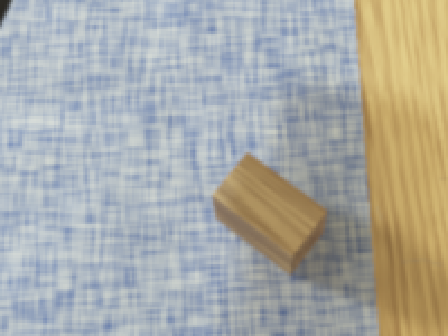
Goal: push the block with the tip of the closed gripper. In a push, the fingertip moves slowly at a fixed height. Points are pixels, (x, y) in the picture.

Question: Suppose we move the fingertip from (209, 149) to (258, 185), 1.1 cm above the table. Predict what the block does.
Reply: It slides, and turns clockwise by about 15° (seen from above).
